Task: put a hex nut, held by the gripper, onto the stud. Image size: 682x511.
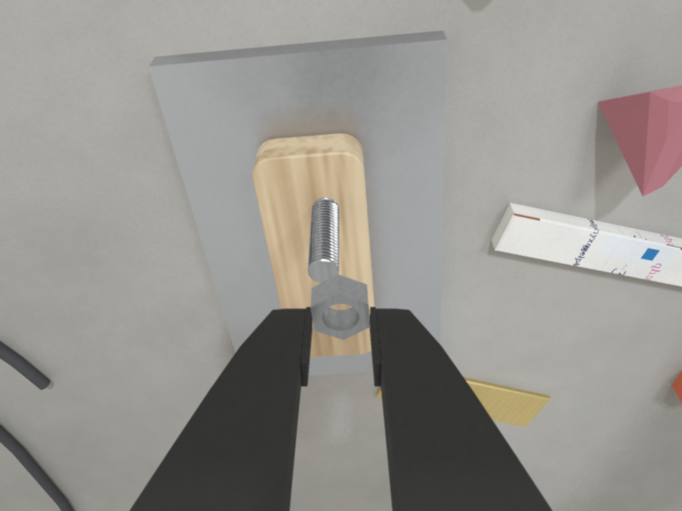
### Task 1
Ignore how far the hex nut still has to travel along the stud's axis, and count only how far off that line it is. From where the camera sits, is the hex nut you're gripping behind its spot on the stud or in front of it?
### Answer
In front
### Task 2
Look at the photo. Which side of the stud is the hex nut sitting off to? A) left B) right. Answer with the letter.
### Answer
B
